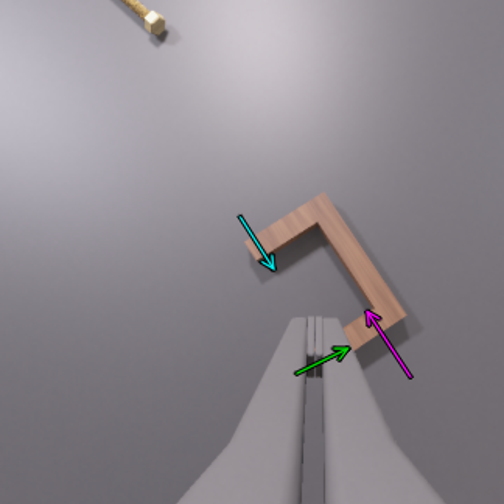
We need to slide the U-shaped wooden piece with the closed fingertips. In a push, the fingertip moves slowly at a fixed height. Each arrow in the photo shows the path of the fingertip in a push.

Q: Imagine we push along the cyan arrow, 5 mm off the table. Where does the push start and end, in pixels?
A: From (239, 216) to (273, 268)

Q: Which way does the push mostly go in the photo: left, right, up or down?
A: down

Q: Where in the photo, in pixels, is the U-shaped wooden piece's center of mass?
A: (335, 272)

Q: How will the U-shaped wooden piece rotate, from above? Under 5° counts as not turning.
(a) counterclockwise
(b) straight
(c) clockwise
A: a
